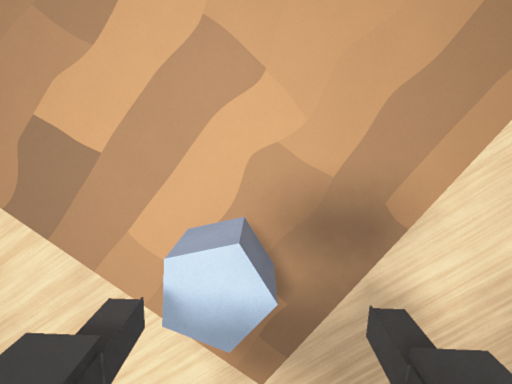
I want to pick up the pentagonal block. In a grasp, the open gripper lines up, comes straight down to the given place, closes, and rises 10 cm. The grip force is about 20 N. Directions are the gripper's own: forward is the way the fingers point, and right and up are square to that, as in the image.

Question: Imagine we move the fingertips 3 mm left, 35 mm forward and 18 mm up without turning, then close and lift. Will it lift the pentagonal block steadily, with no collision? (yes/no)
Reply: yes

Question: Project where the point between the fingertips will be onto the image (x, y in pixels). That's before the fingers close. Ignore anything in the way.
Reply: (251, 236)
